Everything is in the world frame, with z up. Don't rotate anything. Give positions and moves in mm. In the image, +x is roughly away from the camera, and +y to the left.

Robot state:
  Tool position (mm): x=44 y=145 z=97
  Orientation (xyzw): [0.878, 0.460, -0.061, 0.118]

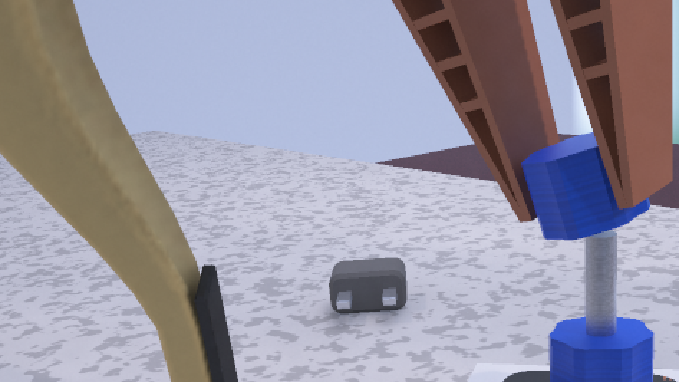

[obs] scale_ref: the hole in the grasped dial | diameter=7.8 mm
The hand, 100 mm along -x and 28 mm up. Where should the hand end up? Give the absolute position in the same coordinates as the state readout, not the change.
x=-56 y=145 z=125
